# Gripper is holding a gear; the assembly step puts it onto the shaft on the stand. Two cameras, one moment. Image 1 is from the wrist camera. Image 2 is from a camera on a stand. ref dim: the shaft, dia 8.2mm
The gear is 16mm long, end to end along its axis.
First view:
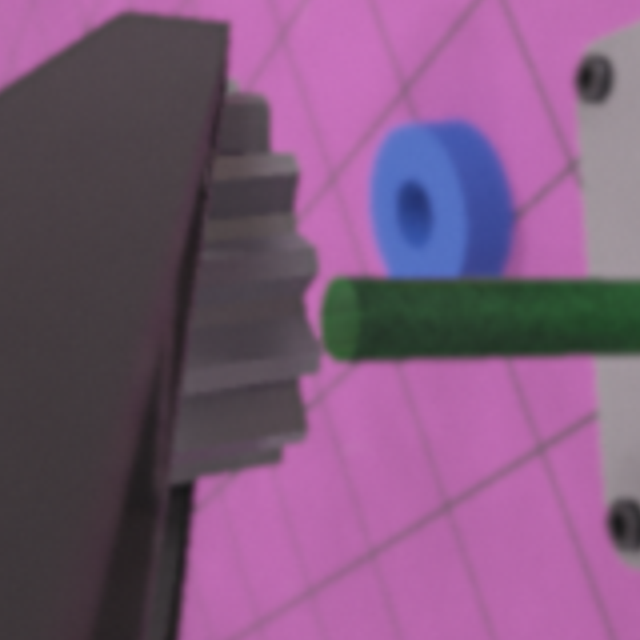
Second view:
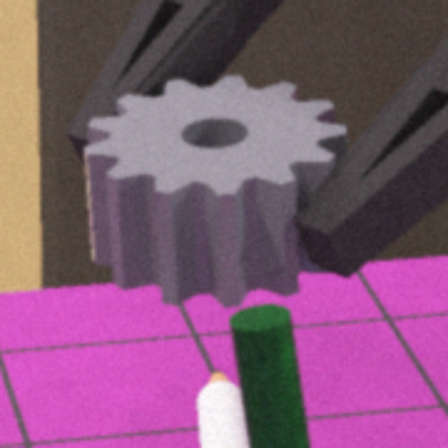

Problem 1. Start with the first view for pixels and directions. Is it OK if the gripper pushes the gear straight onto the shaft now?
No. Tilt the gear's rear end 6.8° toward the top of the picture and 5.3° toward the viewer, pivoting on its leading end. Move the gear 4.3 mm toward the bottom of the picture and 2.2 mm away from the viewer. Then slide it straight on.
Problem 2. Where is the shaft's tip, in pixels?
(338, 319)
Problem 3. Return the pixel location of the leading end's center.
(249, 271)
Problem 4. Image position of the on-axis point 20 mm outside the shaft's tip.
(128, 321)
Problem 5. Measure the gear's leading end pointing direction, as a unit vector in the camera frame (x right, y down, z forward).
[0.91, -0.09, 0.39]
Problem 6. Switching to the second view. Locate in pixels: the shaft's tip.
(260, 317)
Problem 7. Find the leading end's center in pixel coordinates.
(220, 243)
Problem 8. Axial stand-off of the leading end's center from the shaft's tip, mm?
9.8 mm
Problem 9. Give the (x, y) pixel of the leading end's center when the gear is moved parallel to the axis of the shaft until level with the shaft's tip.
(231, 311)
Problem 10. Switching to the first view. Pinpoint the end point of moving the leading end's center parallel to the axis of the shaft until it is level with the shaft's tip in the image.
(349, 272)
